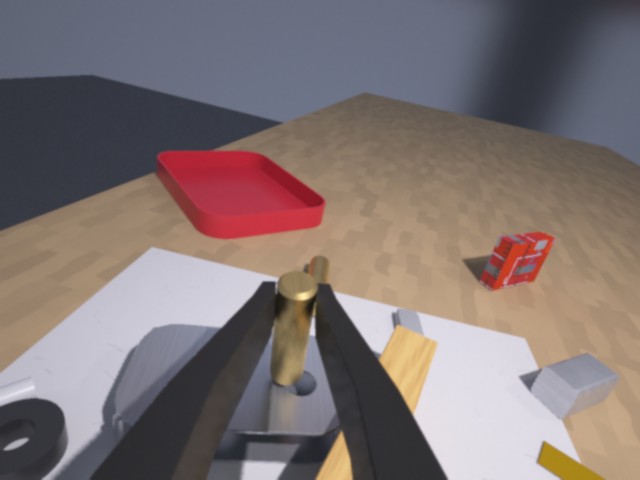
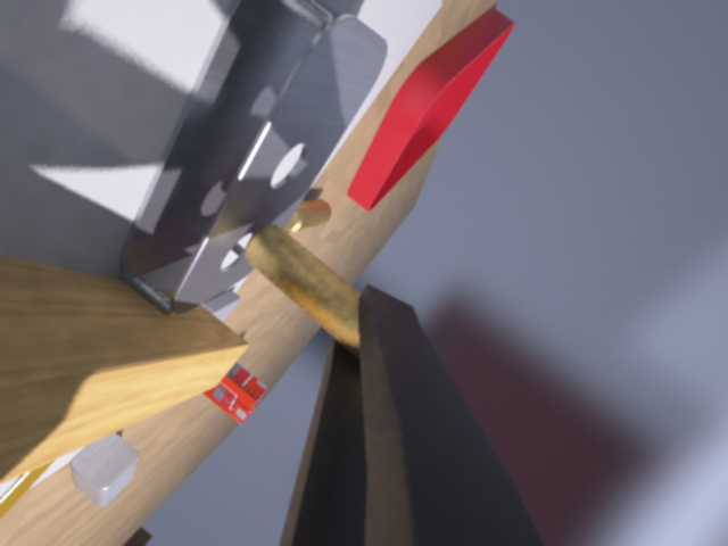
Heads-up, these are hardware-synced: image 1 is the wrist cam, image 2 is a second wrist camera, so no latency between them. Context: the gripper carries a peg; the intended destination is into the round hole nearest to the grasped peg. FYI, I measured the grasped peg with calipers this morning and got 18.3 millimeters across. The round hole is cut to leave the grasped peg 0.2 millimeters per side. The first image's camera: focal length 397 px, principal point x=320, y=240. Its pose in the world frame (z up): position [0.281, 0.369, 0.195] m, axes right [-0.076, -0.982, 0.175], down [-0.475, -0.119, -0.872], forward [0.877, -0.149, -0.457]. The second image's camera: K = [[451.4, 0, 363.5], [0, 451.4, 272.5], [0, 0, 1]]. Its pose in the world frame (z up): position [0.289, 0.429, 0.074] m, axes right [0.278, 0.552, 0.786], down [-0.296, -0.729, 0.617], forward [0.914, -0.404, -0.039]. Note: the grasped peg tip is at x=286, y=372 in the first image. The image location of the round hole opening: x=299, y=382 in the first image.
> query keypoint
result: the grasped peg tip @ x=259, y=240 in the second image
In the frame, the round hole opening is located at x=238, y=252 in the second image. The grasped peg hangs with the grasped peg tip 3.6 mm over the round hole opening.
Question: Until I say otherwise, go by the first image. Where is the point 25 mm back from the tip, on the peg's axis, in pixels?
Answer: x=289, y=344
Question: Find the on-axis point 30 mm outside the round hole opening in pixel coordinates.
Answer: x=308, y=341
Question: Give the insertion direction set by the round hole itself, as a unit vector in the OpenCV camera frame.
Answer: [-0.17, 0.87, 0.46]
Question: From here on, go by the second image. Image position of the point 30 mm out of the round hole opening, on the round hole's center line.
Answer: x=299, y=300
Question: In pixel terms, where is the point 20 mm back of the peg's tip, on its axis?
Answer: x=296, y=272
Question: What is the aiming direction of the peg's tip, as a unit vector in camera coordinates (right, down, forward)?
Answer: [-0.76, -0.61, 0.22]
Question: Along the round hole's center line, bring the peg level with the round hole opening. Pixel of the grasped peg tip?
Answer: x=251, y=234
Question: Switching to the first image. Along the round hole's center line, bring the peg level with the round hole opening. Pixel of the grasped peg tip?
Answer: x=285, y=376
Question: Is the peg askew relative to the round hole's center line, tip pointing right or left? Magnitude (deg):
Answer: 1.7° right
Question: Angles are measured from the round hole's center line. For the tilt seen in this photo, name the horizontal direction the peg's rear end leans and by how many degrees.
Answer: Left, 1.7°
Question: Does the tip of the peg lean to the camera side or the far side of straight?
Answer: It leans to the far side, by 10.4°.
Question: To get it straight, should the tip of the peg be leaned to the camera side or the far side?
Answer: Lean it 10.4° to the camera side.
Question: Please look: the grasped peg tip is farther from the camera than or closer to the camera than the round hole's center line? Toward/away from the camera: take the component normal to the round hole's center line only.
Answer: Farther
